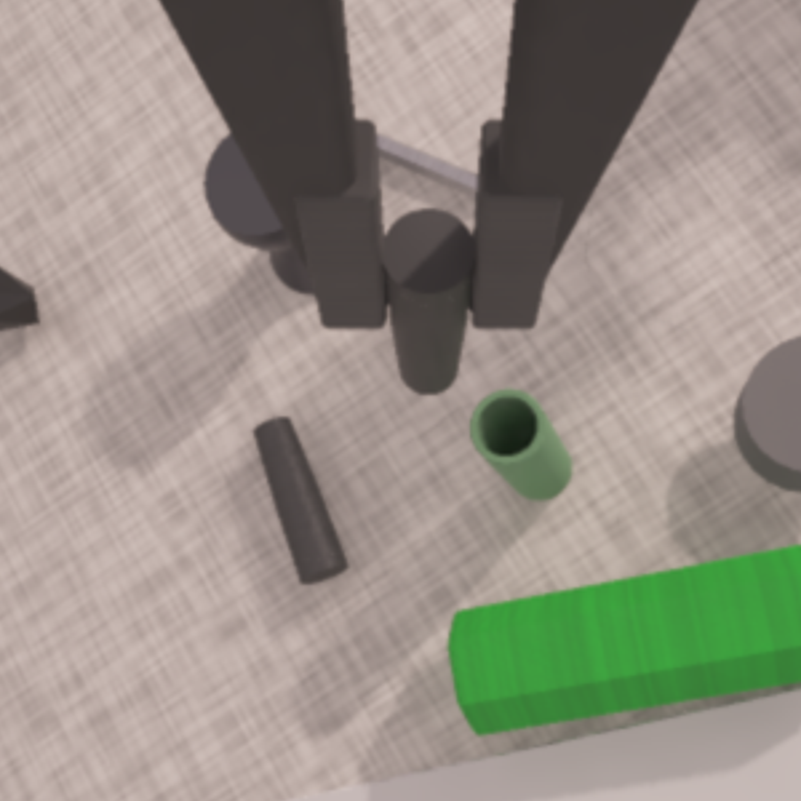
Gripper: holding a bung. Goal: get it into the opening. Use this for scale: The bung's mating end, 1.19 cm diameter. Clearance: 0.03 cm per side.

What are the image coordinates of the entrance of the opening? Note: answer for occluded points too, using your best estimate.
[507, 426]
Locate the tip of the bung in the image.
[428, 367]
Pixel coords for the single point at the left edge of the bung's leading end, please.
[398, 366]
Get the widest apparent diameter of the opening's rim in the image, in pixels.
63 px
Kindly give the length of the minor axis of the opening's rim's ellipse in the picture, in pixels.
59 px
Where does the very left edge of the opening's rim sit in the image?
[476, 428]
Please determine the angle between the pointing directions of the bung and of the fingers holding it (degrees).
0°
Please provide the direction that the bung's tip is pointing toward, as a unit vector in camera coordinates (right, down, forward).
[0.00, 0.26, 0.96]
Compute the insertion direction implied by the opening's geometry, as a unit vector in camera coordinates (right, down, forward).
[0.24, 0.15, 0.96]
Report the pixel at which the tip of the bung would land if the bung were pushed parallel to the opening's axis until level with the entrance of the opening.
[475, 421]
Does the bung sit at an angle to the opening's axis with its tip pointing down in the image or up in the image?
down
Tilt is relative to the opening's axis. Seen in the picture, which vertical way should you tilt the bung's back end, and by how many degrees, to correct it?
Down, 7°
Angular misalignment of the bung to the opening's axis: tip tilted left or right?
left
